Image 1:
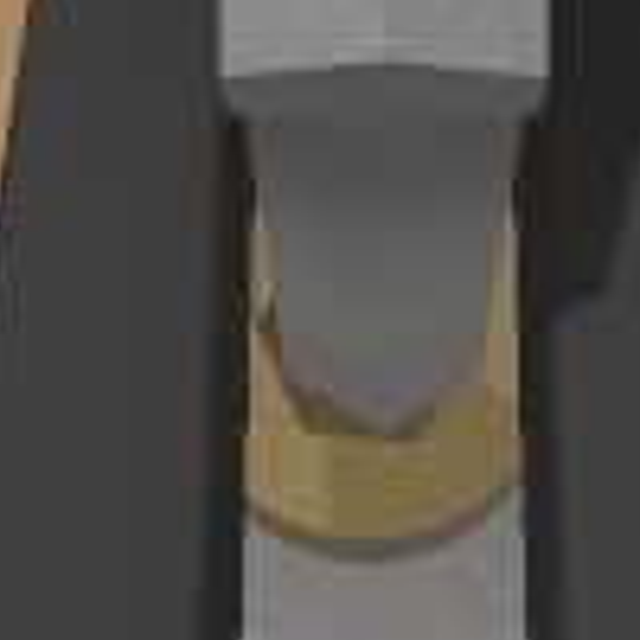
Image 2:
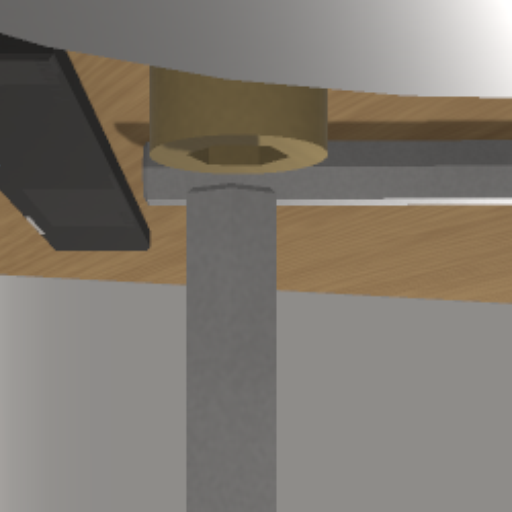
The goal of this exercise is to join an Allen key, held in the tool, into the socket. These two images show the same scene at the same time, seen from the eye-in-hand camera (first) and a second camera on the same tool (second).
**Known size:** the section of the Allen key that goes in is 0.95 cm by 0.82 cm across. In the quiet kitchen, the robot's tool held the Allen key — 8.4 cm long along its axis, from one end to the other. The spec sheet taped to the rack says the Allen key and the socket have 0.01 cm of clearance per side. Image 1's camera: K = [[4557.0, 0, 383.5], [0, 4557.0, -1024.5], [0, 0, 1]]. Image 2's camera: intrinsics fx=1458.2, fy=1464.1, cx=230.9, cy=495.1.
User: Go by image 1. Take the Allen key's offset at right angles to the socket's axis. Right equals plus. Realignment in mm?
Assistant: -1 mm
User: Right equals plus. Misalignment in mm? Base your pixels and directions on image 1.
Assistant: 1 mm
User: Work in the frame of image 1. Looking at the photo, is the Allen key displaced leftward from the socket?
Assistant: No
